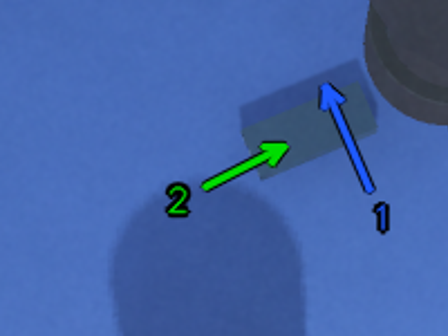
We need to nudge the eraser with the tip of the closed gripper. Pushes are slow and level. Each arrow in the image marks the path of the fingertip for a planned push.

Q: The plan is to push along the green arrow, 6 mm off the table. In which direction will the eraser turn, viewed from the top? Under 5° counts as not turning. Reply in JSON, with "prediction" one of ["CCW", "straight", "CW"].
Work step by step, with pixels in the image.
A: The push goes from (205, 186) to (283, 146).
In the image, it goes mostly right.
The center of mass is at (309, 131).
The push's line passes through the center of mass.
Pushing right, through the center of mass, slides it with almost no turn.
Answer: {"prediction": "straight"}
